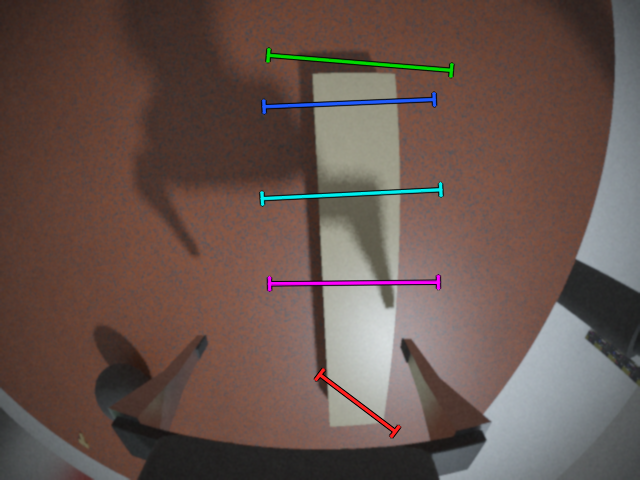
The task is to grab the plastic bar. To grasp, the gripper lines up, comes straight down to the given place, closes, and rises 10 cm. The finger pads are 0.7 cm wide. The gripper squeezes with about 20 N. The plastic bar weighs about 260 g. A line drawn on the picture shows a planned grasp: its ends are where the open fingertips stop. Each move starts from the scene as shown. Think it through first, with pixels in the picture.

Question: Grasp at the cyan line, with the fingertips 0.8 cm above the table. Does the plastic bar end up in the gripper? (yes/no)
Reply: Open fingertips: (262, 198) and (440, 189)
Way in: clear.
The fingers overlap it by 2.0 cm from their tips.
Width at the pads: 4.1 cm
Once gripped, the pads press on it head-on.
Weight: about 260 g
Center of mass: (357, 283), 5.5 cm horizontally from the middle of where it's gripped
The pads can hold that.
Answer: yes

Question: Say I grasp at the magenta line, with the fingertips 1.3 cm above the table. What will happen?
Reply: Open fingertips: (269, 283) and (438, 282)
Way in: clear.
The fingers overlap it by 1.5 cm from their tips.
Width at the pads: 4.2 cm
Once gripped, the pads press on it head-on.
Weight: about 260 g
Center of mass: (357, 283), 0.1 cm horizontally from the middle of where it's gripped
The pads can hold that.
Answer: It's held firmly, and lifts cleanly.
